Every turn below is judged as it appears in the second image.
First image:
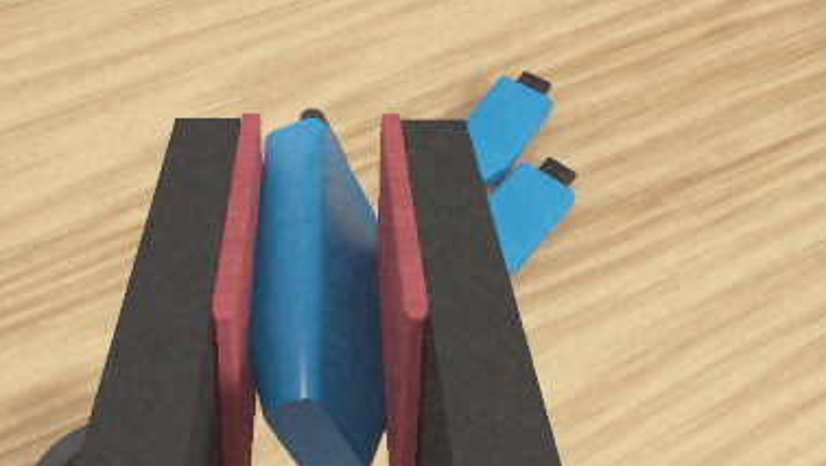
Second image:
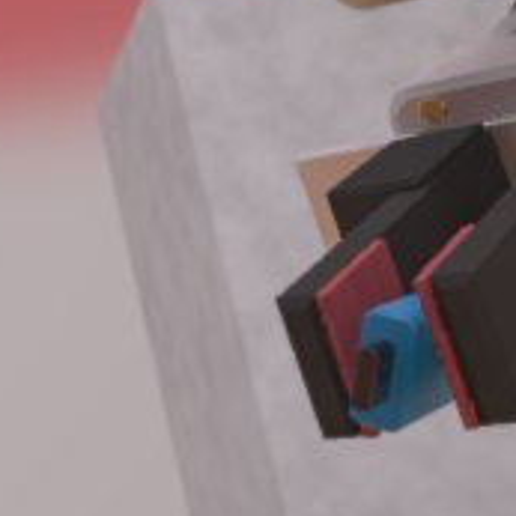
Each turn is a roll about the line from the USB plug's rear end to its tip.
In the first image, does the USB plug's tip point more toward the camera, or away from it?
away

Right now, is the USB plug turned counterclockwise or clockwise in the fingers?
clockwise
